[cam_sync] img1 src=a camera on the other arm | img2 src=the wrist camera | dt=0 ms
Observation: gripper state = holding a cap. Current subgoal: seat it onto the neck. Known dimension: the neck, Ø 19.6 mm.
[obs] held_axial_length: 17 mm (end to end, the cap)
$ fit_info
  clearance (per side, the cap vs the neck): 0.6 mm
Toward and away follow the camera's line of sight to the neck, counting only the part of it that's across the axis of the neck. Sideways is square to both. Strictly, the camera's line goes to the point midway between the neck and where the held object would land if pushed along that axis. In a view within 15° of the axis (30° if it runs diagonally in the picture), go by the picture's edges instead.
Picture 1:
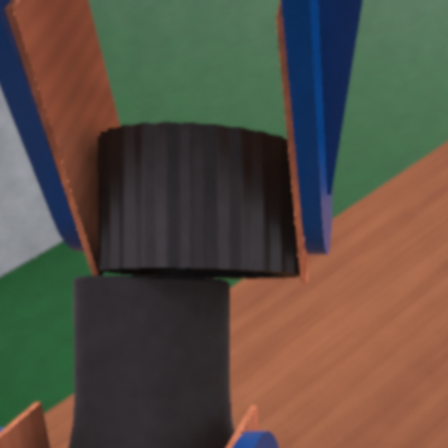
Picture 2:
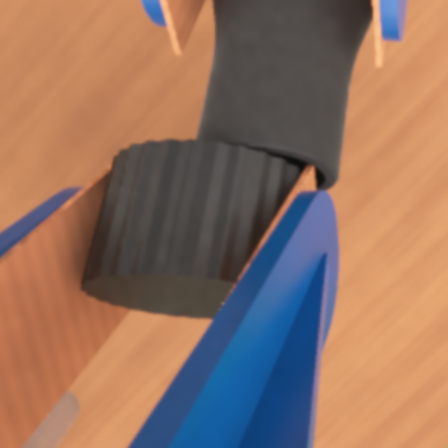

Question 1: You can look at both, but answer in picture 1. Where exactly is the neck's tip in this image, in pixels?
(153, 279)
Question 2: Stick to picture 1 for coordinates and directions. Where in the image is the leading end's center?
(205, 273)
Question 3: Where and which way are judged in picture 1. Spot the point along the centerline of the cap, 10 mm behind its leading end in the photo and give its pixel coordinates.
(204, 198)
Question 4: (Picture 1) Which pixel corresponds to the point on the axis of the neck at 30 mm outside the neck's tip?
(152, 49)
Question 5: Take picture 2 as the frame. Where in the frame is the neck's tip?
(266, 173)
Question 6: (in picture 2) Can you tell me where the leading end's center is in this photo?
(216, 177)
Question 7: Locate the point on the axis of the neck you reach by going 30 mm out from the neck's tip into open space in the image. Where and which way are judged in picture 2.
(228, 402)
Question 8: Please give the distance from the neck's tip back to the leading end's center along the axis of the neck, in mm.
1
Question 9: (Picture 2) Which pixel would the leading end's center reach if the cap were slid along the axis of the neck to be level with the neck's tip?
(217, 172)
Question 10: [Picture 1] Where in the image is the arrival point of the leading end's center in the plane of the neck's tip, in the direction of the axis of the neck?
(205, 279)
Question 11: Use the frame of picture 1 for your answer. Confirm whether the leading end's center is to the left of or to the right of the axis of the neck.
right
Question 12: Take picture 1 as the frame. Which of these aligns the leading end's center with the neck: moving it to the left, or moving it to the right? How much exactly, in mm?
6 mm left
